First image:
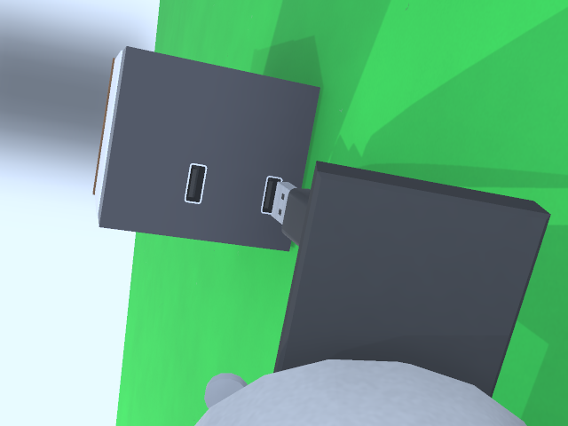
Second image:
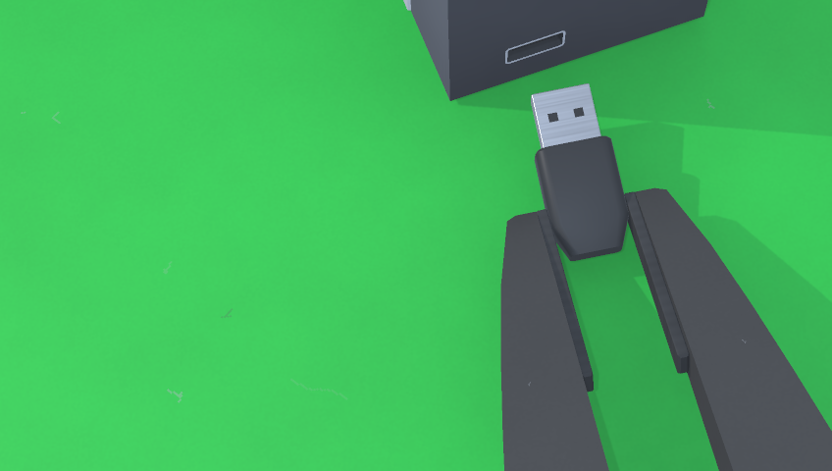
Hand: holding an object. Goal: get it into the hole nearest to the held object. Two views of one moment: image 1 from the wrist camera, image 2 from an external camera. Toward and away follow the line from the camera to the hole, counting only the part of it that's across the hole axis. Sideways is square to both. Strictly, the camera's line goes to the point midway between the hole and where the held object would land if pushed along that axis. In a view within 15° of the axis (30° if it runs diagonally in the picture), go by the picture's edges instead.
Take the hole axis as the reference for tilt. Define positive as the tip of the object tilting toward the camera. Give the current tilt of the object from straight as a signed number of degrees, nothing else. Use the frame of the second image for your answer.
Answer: 9

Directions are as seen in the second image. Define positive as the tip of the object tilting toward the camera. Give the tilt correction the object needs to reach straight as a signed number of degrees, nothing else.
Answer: -9

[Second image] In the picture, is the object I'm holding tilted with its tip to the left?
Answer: No

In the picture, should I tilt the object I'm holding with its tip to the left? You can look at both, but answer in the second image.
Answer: Yes
